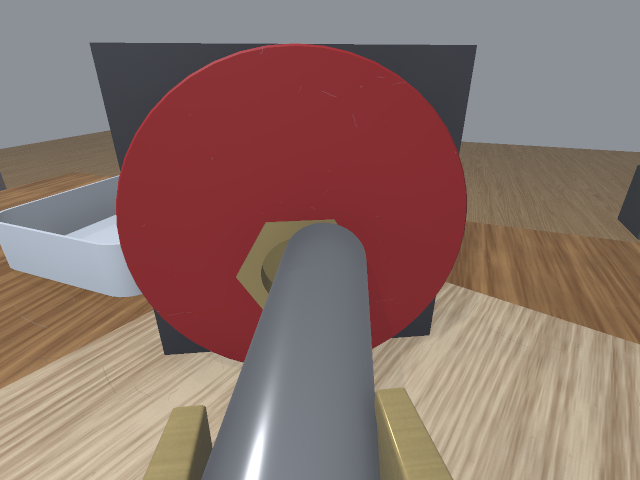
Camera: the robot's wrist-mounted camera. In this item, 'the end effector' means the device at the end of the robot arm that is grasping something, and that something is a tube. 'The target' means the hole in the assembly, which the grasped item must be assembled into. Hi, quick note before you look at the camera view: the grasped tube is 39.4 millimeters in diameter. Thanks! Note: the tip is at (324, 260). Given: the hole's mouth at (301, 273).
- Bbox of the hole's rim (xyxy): [261, 237, 341, 306]
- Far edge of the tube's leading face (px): (330, 294)
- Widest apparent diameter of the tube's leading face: 82 px
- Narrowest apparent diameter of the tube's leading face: 71 px
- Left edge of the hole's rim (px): (262, 281)
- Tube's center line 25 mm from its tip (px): (320, 290)
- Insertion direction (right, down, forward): [-0.11, -0.43, 0.90]
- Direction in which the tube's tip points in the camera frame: [0.08, -0.44, 0.89]
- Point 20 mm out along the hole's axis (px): (304, 296)
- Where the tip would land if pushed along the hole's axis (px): (323, 256)
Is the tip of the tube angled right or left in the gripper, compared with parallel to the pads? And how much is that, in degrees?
11° right
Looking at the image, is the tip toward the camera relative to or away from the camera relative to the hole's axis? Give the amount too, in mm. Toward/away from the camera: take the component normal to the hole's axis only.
7.2 mm toward
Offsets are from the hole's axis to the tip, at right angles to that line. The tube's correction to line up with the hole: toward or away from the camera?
Away
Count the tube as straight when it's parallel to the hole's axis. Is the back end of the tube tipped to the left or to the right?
left
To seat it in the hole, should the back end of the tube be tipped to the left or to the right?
right
